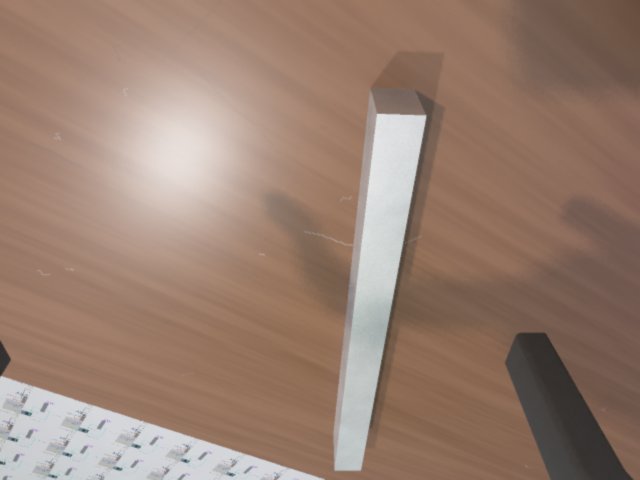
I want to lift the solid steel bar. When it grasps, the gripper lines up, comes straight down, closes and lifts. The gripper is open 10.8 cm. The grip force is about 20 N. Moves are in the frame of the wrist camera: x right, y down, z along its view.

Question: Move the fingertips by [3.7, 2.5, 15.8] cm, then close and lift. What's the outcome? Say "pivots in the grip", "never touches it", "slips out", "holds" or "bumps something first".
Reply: holds
